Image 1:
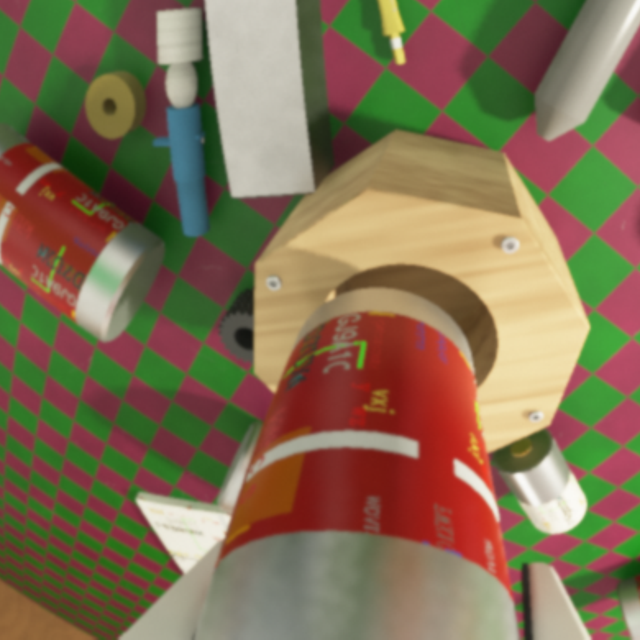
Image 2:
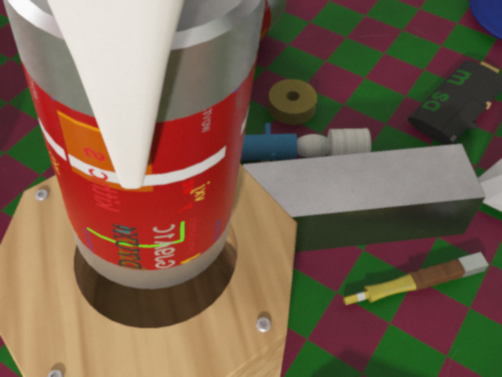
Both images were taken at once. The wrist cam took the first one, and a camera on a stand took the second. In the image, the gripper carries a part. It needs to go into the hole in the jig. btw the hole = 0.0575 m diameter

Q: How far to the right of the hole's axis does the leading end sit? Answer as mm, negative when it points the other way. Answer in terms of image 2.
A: +1.3
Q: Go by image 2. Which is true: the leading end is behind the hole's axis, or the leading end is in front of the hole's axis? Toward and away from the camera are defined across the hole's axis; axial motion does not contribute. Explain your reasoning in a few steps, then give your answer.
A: Image 2: leading end at [153, 219], hole at [156, 251]
Image 1: leading end at [382, 366], hole at [406, 345]
Let g be the gap along the axis, d the offset away from image 2's camera, and s the offset to the right in image 2
s ≈ 1.3 mm
In image 2 it looks 10.9 mm out along the axis: 0.52 g + 0.86 d - 0.01 s = 10.9
In image 1 it looks -6.3 mm across the axis (right is positive): -0.93 d - 0.36 s = -6.3
Solving: g = 10.6 mm, d = 6.3 mm
Final answer: Behind
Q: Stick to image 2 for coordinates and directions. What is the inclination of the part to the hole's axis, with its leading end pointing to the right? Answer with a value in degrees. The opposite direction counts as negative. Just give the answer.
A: -4
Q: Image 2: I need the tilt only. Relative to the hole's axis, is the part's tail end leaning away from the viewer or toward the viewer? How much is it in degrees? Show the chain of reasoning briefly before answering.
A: If it were straight, the part would be seen about 34° from end-on
It's seen about 30° from end-on
Its tail end leans 34 - 30 = 4° toward the viewer, so its leading end points away from the viewer
Final answer: Toward, 4°
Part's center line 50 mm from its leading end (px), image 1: [370, 487]
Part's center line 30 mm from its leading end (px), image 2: [150, 170]
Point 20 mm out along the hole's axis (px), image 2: [149, 220]
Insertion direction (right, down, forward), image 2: [-0.01, 0.59, 0.81]
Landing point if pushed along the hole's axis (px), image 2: [156, 236]
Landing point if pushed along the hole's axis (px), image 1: [386, 345]
